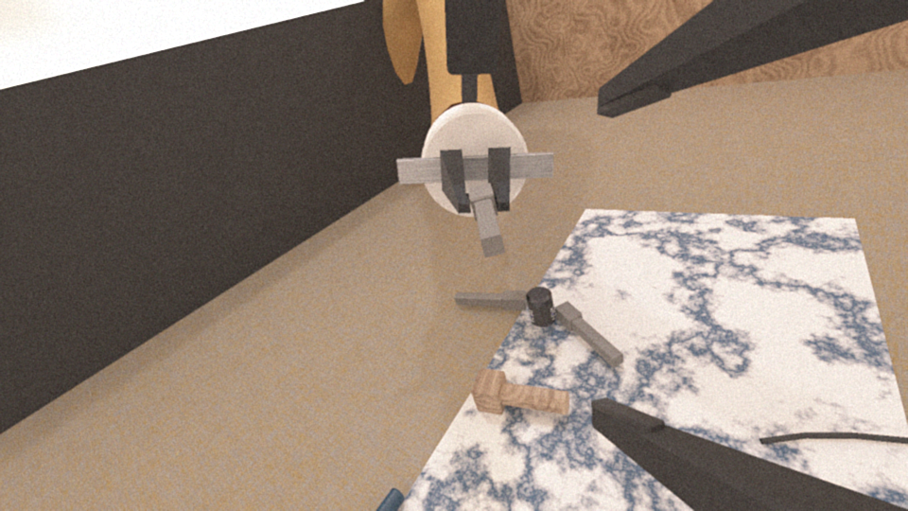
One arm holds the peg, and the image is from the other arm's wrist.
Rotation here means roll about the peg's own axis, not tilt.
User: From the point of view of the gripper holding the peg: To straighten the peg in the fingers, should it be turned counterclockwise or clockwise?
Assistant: Counterclockwise
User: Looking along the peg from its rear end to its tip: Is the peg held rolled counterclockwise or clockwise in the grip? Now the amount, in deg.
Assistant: 12° clockwise
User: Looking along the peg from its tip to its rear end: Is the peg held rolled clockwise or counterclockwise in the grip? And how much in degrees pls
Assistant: 12° counterclockwise
